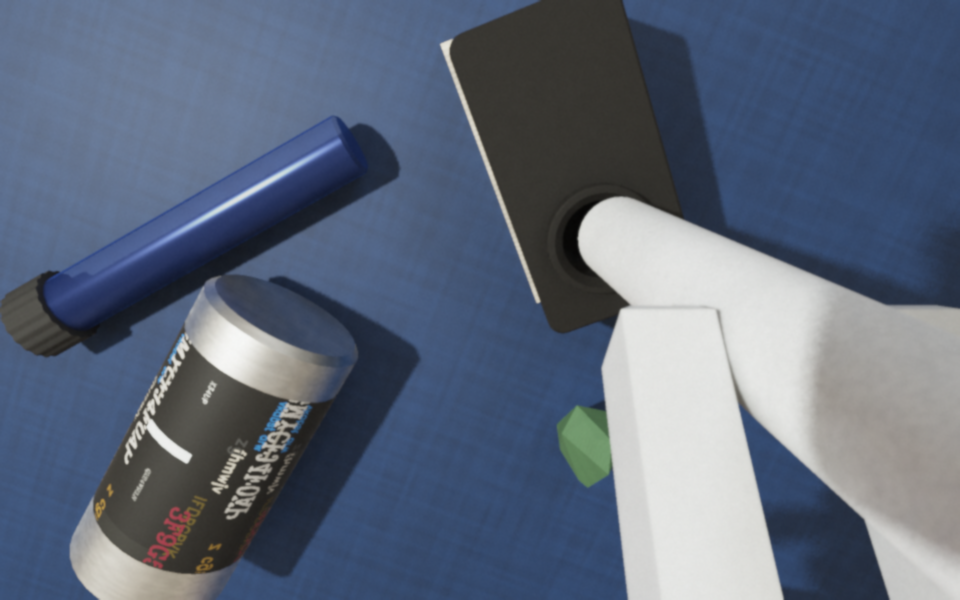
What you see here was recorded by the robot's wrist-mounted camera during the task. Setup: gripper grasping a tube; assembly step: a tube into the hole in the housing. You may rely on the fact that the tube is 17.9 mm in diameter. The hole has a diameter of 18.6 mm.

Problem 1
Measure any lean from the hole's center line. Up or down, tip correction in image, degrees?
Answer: Up 2.3°
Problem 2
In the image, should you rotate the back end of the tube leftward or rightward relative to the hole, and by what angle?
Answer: Leftward, 3.5°
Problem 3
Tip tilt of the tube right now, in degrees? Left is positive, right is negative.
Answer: +3.5°
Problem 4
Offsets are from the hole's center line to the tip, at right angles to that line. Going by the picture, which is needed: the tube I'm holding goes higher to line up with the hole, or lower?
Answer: lower
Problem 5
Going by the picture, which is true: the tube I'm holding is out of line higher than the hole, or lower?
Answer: higher
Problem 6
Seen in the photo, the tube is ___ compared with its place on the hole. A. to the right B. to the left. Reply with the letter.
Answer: A
